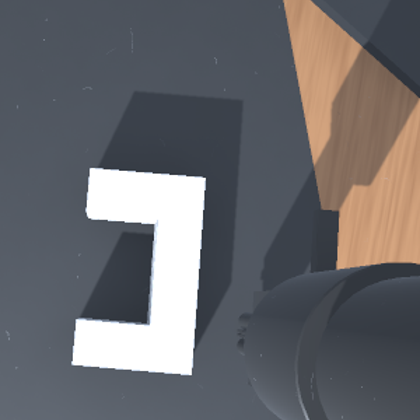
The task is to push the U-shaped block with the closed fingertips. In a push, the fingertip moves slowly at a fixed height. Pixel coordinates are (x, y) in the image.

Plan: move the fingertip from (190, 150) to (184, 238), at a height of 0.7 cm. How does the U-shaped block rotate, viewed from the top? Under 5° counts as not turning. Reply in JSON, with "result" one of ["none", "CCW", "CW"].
{"result": "CW"}
